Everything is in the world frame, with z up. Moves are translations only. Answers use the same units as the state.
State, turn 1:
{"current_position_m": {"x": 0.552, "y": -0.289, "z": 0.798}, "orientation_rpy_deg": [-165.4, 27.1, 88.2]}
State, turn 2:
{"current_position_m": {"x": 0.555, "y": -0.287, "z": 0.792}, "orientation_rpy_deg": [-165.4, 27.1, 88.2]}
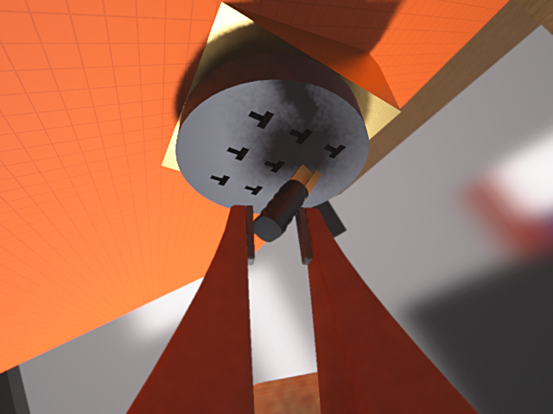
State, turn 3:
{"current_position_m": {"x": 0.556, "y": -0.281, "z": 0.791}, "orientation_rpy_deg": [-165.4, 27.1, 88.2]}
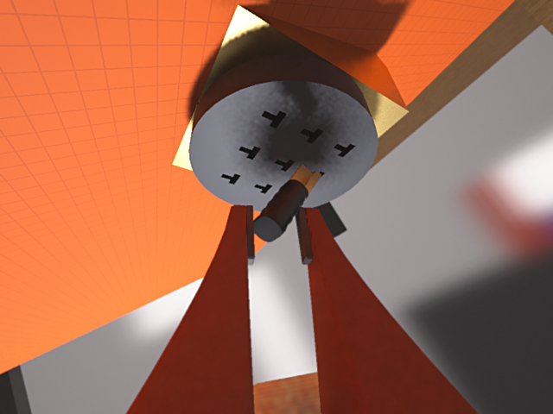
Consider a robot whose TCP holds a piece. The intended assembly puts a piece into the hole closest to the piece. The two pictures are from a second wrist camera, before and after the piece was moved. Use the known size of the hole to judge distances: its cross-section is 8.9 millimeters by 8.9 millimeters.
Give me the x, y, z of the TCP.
{"x": 0.556, "y": -0.281, "z": 0.791}
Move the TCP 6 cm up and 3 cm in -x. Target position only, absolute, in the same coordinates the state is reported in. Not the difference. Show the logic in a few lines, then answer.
Now at {"x": 0.556, "y": -0.281, "z": 0.791}
Move by {"x": -0.030, "y": 0.000, "z": 0.060}
x: 0.556 - 0.030 = 0.526
y: -0.281 + 0.000 = -0.281
z: 0.791 + 0.060 = 0.851
Answer: {"x": 0.526, "y": -0.281, "z": 0.851}
